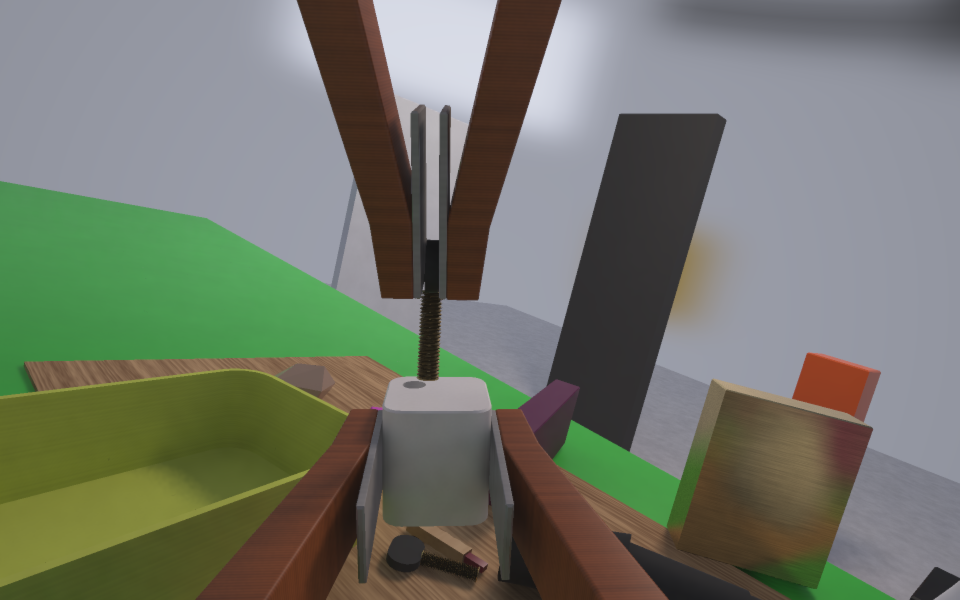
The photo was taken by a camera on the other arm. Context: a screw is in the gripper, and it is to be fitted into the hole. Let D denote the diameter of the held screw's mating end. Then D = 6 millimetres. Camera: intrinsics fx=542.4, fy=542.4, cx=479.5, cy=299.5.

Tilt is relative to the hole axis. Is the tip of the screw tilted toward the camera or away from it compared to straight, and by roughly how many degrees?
Toward the camera, 6°

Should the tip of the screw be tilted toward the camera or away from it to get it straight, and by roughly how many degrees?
Away from the camera, 6°

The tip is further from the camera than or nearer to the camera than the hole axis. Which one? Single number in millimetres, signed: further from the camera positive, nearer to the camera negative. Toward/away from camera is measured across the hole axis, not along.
-19.9

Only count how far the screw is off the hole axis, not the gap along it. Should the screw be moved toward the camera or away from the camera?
away from the camera

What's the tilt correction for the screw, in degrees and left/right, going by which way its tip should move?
2° right

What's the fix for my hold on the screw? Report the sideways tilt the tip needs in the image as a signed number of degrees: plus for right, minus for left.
2°

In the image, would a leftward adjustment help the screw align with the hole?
Yes

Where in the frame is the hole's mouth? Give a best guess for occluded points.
(414, 384)

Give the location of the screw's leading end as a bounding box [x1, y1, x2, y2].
[416, 376, 438, 381]

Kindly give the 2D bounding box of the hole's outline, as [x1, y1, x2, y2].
[402, 381, 425, 388]

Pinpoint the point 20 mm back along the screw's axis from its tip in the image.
(431, 302)

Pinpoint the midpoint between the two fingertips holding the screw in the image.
(432, 284)

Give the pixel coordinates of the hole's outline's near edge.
(414, 388)

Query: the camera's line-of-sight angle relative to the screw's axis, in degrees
77

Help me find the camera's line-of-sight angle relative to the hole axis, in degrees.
71

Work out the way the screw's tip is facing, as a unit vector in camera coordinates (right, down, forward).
[-0.05, 1.00, 0.07]

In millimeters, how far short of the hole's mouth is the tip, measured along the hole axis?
8.4 mm

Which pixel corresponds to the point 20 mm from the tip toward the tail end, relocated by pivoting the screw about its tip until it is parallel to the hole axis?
(428, 303)

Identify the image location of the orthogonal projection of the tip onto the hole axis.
(414, 357)
